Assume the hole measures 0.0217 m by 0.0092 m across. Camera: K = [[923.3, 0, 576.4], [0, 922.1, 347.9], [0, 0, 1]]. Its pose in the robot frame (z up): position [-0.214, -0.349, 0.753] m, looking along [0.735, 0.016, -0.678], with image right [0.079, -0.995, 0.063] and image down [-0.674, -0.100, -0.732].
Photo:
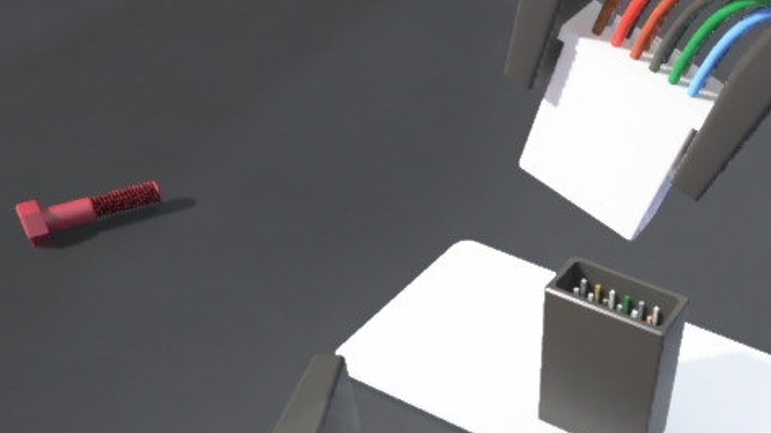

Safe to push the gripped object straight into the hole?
No. Swing the gripped object's tail end 15.4 degrees to the left and 10.4 degrees further from the camera, pivoting on its lower end. Move the gripped object 0.67 cm to the right and 1.07 cm further from the camera. Then push it straight in.
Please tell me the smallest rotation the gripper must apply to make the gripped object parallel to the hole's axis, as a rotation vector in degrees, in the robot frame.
[-15, 10, 0]
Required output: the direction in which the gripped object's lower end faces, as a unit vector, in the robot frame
[0.17, 0.27, -0.95]
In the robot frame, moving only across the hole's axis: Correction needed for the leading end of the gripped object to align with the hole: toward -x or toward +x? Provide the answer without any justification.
+x
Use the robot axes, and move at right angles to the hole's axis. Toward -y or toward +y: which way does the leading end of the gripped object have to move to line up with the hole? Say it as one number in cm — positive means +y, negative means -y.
-0.67
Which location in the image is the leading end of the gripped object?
(587, 190)
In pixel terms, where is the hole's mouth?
(616, 292)
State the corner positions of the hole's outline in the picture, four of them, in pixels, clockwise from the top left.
(576, 259), (681, 299), (660, 327), (552, 285)
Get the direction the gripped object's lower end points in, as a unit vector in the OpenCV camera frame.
[-0.31, 0.55, 0.78]
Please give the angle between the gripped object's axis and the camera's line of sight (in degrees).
48.1
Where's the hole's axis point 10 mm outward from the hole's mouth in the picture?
(622, 248)
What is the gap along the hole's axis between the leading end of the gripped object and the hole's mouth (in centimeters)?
2.82
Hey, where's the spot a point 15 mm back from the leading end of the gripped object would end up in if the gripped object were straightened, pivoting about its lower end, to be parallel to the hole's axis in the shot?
(594, 100)
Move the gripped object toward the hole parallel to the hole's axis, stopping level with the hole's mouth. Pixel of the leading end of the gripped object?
(575, 327)
